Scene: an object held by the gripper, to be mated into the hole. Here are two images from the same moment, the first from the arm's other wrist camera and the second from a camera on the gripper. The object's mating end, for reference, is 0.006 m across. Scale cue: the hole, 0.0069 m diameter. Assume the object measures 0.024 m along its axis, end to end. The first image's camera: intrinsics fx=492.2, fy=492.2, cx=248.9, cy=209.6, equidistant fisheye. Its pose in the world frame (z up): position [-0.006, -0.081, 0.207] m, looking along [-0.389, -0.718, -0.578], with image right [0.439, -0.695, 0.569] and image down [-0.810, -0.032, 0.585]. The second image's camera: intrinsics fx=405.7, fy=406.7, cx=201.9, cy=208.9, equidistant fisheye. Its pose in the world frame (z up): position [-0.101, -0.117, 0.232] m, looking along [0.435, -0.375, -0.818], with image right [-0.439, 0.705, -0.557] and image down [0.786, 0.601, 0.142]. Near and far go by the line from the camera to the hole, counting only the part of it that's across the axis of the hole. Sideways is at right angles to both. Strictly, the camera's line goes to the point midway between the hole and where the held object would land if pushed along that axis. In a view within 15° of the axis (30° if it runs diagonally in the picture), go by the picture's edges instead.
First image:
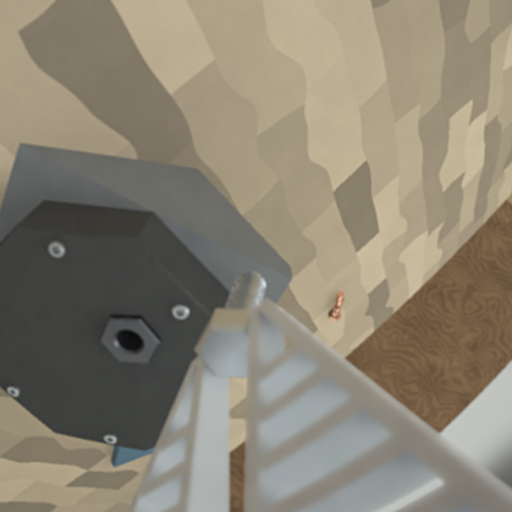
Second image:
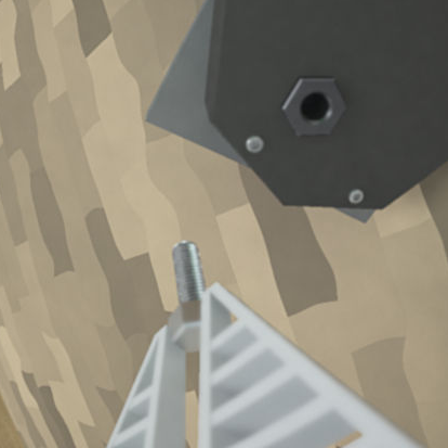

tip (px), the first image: (250, 284)
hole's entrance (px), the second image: (316, 108)
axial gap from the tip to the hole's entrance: 14.7 mm
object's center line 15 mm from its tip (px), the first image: (238, 324)
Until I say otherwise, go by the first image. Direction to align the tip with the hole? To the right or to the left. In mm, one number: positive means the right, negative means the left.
-21.4
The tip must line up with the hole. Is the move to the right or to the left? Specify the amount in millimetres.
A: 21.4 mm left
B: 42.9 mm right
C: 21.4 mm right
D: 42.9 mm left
A
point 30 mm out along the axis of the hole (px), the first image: (92, 428)
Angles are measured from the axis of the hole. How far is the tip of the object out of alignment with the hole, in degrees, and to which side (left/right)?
6 degrees, right
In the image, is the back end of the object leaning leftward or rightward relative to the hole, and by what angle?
Leftward, 6°
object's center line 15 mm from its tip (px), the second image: (193, 302)
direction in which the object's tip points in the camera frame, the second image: [-0.15, -0.61, 0.78]
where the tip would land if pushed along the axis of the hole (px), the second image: (182, 213)
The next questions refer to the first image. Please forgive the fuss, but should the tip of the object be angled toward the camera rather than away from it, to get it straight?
Yes
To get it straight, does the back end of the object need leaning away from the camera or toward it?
Away from the camera
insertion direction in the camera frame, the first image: [0.06, -0.38, 0.92]
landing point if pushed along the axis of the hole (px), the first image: (253, 249)
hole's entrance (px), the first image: (128, 342)
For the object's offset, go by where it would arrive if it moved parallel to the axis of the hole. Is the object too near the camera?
Yes
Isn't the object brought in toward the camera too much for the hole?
Yes
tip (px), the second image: (185, 249)
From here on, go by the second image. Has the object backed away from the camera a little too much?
Yes
